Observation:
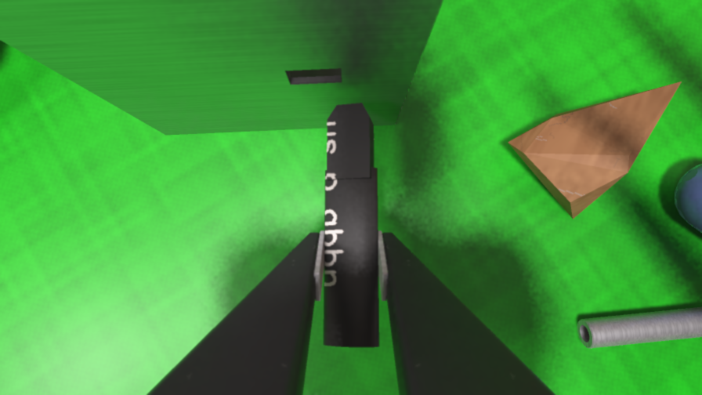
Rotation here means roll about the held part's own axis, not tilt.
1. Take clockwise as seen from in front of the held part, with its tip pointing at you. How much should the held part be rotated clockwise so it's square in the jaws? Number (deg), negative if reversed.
-12
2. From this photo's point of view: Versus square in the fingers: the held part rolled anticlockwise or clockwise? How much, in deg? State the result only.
anticlockwise, 12 degrees
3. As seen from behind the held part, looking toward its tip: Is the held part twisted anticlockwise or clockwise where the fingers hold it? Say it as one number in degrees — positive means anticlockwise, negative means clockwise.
12
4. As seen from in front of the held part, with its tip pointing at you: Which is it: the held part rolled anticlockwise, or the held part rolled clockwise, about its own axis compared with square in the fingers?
clockwise
